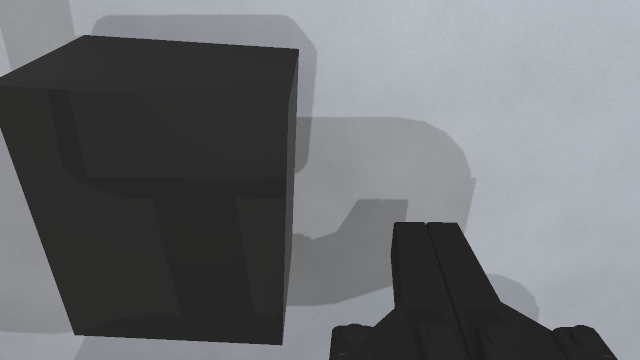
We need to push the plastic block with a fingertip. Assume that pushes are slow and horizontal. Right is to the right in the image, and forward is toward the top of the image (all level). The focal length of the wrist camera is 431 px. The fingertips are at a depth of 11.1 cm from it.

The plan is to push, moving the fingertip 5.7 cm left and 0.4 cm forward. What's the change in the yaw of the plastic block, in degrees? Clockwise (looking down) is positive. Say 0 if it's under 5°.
0
